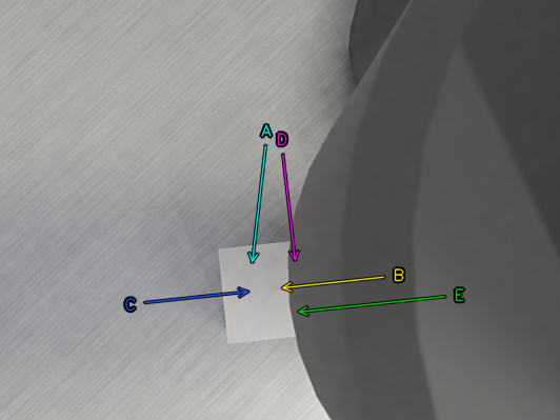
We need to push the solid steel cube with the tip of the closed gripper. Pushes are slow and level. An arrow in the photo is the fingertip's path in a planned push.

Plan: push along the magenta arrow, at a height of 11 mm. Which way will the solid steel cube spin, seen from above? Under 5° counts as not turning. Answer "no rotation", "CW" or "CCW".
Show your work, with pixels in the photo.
The push goes from [282, 154] to [295, 259].
In the photo, it goes mostly down.
The center of mass is at [267, 290].
The push's line passes right of the center of mass.
Pushing down, right of the center of mass, turns it clockwise.
Answer: CW
